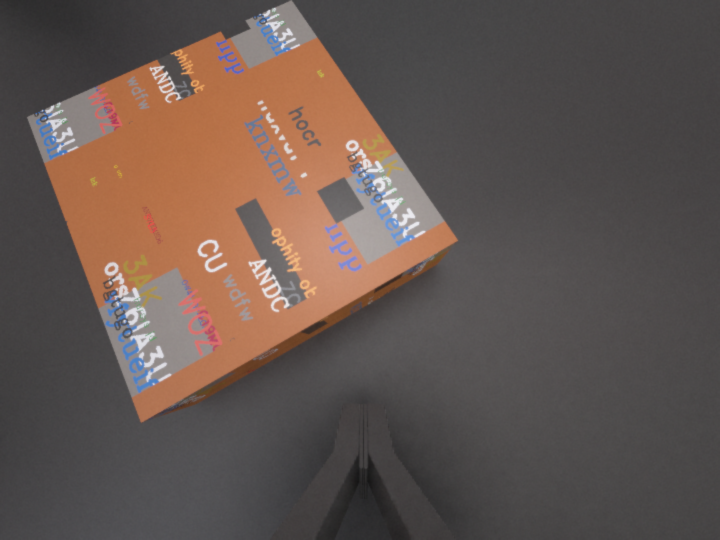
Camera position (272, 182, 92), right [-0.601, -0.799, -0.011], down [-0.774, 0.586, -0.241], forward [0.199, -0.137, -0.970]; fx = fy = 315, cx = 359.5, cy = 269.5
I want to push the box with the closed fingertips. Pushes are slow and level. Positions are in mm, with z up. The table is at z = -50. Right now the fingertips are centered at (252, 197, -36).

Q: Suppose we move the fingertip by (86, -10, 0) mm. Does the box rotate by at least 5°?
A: No.

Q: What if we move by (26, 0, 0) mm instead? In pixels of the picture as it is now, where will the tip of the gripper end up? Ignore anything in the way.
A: (323, 360)
